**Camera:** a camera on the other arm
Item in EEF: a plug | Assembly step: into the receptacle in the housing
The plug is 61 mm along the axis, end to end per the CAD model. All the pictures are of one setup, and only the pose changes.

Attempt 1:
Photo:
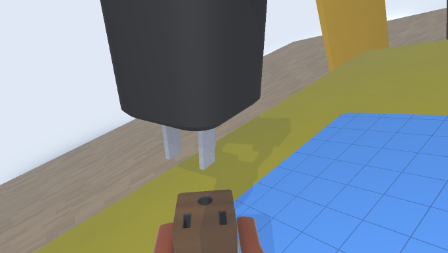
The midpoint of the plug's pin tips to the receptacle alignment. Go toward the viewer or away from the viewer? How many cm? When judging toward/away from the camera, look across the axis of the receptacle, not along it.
away, 0.01 cm
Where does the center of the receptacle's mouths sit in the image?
(205, 209)
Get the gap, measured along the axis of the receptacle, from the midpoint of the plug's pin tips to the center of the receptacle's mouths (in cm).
2.36 cm

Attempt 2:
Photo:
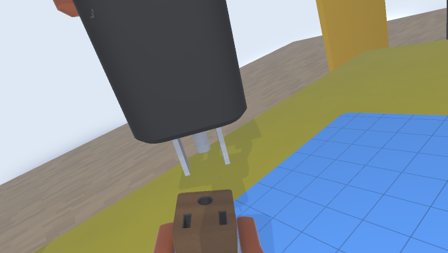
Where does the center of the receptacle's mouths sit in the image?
(205, 209)
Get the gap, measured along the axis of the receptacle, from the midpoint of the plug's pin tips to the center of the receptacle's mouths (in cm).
2.18 cm

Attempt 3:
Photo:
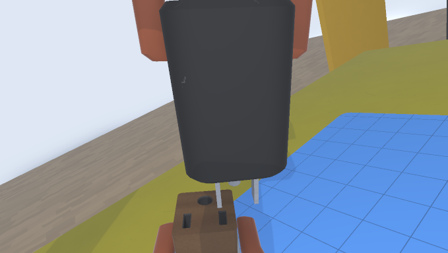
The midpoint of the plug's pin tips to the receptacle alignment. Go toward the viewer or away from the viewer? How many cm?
toward, 0.09 cm
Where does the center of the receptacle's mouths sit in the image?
(205, 209)
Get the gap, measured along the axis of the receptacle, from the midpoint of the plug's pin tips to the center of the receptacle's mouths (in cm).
0.64 cm

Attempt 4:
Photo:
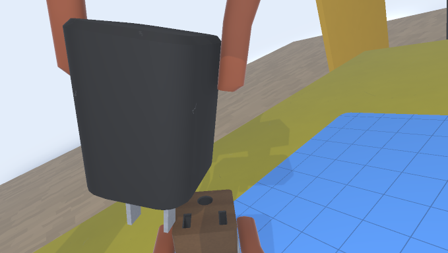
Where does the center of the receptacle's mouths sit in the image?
(205, 209)
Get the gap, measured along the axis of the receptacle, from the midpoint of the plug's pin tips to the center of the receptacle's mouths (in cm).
0.08 cm

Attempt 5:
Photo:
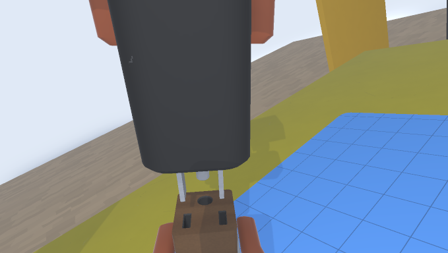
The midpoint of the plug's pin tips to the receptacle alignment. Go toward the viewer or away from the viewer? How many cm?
0.00 cm
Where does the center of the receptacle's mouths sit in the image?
(205, 209)
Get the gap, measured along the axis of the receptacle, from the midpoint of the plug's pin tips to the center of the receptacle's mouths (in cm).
1.05 cm

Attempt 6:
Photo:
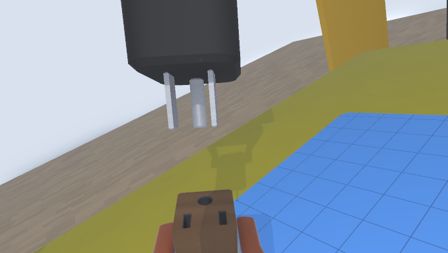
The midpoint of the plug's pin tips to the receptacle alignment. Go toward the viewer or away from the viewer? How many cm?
toward, 0.29 cm
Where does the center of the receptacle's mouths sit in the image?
(205, 209)
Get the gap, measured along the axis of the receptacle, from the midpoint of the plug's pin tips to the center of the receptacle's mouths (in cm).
3.17 cm

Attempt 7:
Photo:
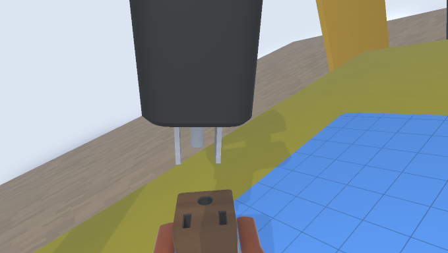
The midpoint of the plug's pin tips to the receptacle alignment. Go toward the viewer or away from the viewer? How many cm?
toward, 0.45 cm
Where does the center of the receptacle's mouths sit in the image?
(205, 209)
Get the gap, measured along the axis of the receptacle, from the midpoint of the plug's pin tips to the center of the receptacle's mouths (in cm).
2.16 cm

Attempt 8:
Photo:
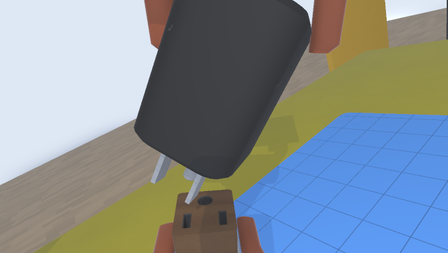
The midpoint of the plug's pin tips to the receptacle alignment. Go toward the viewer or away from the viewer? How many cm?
away, 0.05 cm
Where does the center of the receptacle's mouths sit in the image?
(205, 209)
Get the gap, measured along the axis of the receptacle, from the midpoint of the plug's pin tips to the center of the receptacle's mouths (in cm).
1.32 cm
